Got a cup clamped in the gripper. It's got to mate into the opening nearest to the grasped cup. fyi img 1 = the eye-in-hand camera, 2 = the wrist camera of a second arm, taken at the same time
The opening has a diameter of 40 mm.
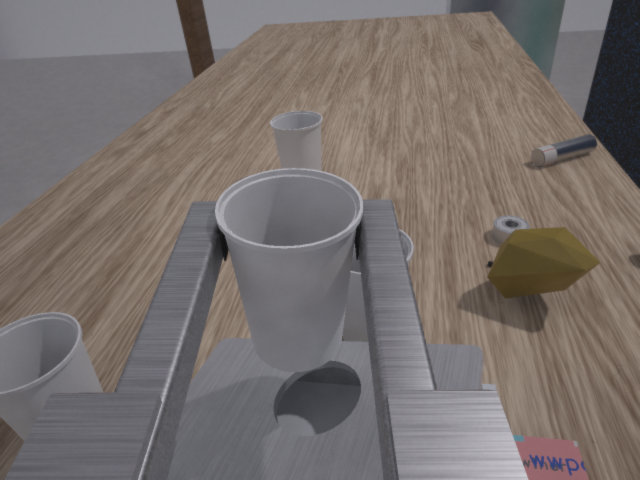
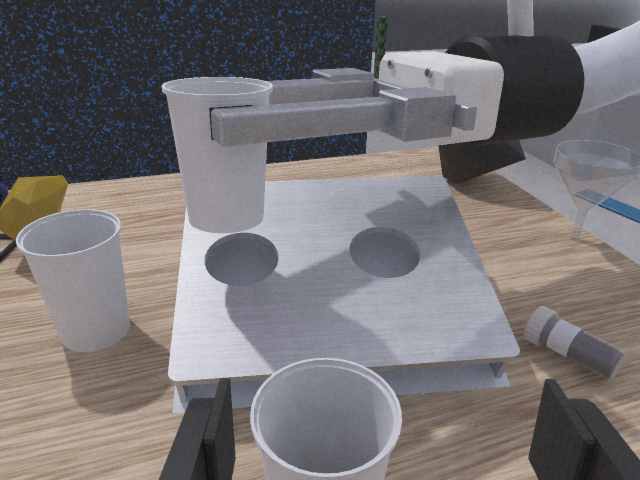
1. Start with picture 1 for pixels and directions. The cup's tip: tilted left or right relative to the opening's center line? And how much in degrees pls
14° left

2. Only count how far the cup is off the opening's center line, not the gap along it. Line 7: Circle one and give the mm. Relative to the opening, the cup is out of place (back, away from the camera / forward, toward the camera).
Back, away from the camera, 4.7 mm

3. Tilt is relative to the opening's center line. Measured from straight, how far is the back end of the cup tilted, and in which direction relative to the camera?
13°, toward the camera

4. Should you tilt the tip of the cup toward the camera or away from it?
toward
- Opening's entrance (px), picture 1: x=316, y=395
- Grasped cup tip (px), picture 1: x=297, y=335
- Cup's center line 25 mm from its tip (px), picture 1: x=294, y=291
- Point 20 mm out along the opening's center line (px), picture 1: x=301, y=362
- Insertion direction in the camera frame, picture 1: [0.31, 0.83, 0.46]
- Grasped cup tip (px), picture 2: x=226, y=217
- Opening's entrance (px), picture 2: x=241, y=257
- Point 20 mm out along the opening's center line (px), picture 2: x=239, y=231
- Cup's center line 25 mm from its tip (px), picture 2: x=223, y=170
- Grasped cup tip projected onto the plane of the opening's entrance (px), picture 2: x=231, y=259
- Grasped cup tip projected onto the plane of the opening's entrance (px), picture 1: x=320, y=384

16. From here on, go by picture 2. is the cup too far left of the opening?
yes
